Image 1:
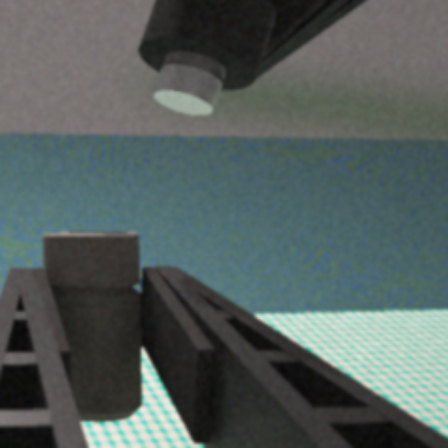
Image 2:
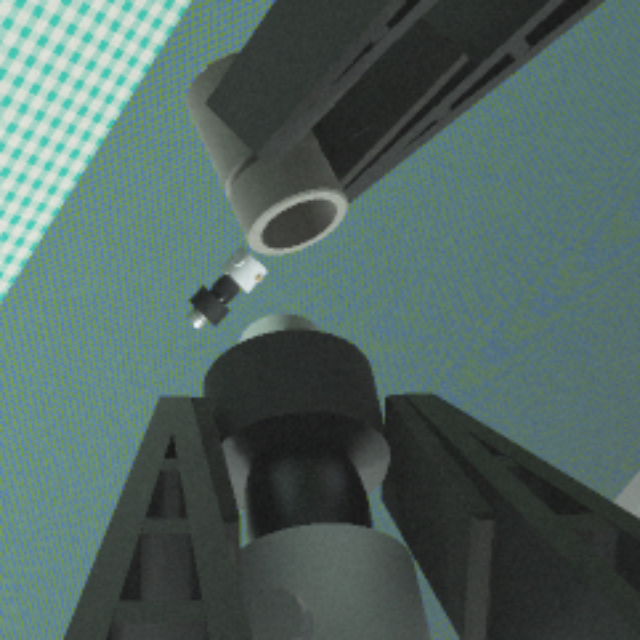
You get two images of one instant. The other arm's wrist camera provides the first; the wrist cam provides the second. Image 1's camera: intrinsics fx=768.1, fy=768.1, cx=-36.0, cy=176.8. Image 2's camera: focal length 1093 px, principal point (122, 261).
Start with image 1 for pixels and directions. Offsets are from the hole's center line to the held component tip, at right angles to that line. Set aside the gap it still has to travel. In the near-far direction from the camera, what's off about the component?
It's too far from the camera.

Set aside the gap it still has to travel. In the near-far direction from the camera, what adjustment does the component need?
Move it nearer the camera.

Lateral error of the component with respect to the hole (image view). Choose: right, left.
Right

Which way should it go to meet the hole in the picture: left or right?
Left

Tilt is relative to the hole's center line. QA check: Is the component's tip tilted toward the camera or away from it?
The tip is tilted 11° toward the camera.

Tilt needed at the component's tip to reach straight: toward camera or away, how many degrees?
Away, 11°

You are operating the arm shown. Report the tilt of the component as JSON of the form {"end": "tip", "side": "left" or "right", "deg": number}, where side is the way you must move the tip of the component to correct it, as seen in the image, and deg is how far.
{"end": "tip", "side": "right", "deg": 19}

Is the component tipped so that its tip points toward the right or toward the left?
Its tip points toward the left.
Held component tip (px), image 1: (182, 103)
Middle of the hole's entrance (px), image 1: (90, 233)
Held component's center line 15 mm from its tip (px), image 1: (207, 28)
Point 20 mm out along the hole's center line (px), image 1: (88, 118)
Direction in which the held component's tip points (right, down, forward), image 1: [-0.35, 0.92, -0.15]
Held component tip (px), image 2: (280, 341)
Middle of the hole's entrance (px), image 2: (299, 224)
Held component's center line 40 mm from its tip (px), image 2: (324, 628)
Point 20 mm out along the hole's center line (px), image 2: (352, 334)
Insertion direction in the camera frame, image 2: [-0.30, -0.81, 0.51]
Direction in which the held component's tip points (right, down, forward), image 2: [-0.01, -0.70, 0.72]
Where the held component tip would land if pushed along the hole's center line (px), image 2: (218, 202)
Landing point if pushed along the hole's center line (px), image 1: (185, 231)
